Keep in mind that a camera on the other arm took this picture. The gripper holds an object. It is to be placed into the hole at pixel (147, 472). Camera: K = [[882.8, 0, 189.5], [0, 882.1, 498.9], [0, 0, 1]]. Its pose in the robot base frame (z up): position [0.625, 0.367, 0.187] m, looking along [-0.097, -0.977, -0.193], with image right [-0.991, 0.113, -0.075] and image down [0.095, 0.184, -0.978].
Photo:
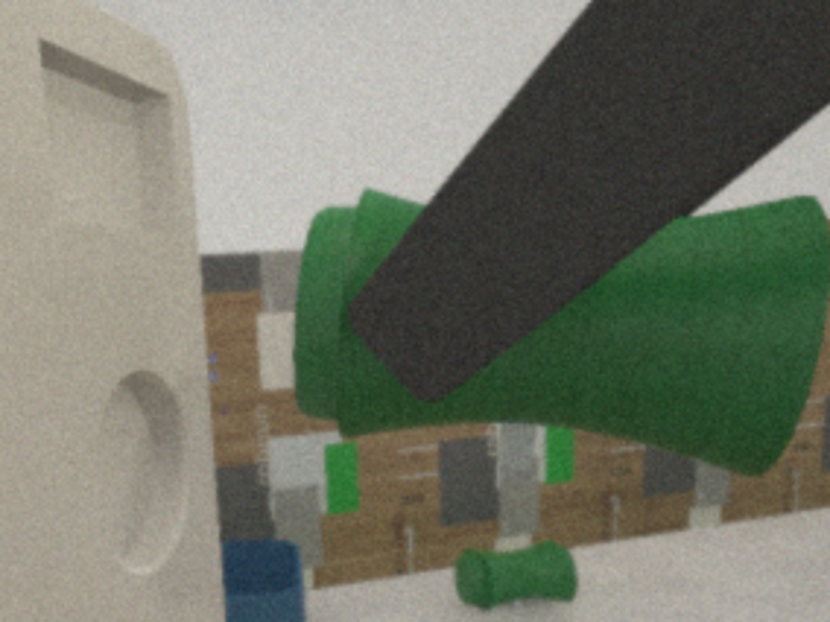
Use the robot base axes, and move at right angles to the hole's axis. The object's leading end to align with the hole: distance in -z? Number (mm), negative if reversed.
+23.1
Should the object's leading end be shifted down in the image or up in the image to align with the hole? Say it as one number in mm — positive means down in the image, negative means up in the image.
+23.0
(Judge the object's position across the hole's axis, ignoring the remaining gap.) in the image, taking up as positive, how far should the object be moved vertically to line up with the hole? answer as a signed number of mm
-23.0 mm
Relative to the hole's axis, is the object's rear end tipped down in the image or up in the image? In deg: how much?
7° down
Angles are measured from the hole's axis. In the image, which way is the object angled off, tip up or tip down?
Tip up
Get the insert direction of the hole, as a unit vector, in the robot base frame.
[0.85, -0.52, 0.00]
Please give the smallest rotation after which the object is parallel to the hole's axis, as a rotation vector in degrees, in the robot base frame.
[4, 6, -8]
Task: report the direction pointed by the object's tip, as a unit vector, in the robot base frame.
[0.91, -0.40, 0.13]
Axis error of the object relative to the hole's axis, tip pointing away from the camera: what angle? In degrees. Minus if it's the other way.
-8
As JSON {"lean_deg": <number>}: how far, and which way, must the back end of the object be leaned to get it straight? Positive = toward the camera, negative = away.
{"lean_deg": 8}
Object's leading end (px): [312, 314]
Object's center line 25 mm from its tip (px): [496, 324]
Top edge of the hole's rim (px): [143, 376]
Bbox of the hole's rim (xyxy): [97, 376, 188, 567]
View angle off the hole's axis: 62°
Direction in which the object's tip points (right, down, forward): [-0.95, -0.11, 0.28]
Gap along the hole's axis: 29.2 mm
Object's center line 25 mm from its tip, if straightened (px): [496, 300]
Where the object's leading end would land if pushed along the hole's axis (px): [133, 328]
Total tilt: 11°
